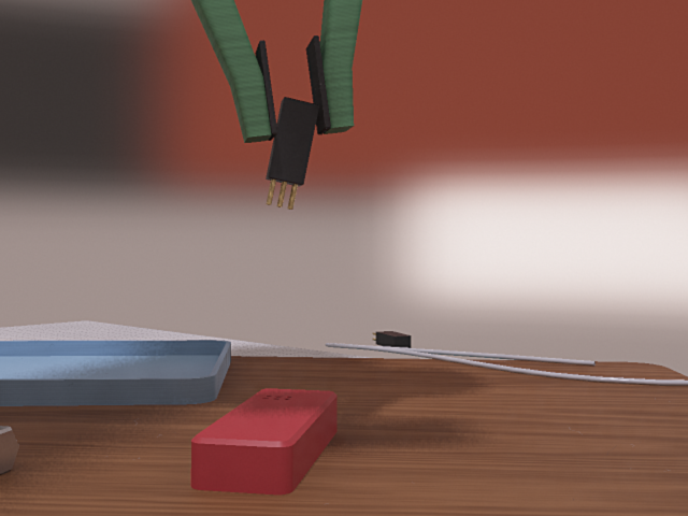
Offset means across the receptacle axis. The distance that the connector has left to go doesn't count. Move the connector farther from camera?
Yes

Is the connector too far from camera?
No

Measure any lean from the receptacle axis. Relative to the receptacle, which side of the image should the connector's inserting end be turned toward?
Right
